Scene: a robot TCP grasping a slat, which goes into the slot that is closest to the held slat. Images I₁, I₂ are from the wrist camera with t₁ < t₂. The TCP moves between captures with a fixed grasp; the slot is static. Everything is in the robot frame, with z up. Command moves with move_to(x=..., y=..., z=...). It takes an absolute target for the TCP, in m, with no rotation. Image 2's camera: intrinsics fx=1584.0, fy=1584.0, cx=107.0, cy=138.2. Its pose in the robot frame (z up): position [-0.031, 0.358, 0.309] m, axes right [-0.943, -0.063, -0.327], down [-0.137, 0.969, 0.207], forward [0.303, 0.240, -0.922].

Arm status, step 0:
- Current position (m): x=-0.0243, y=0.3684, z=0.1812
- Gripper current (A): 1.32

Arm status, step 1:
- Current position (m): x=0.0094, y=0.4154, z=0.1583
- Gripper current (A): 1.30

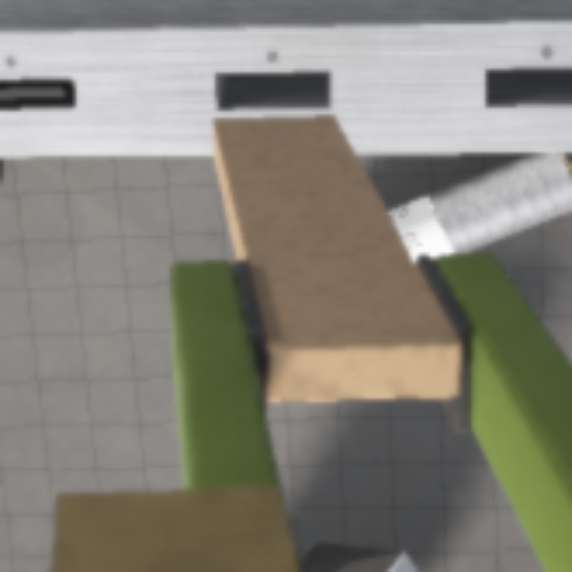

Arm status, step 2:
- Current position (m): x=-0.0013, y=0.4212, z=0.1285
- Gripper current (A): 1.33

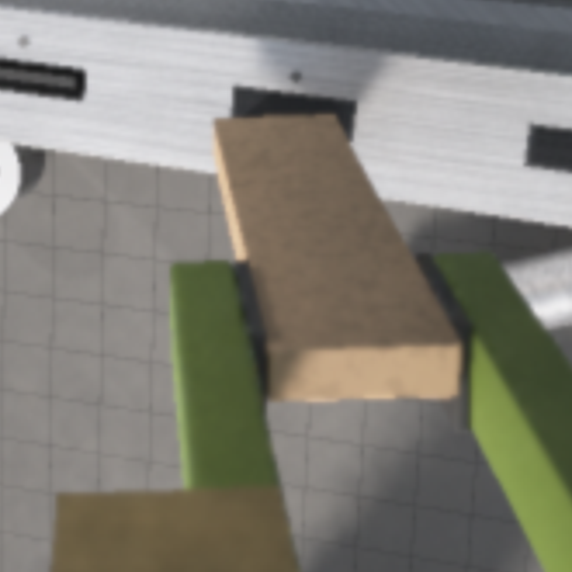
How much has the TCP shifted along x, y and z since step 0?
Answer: x=0.0230, y=0.0528, z=-0.0527
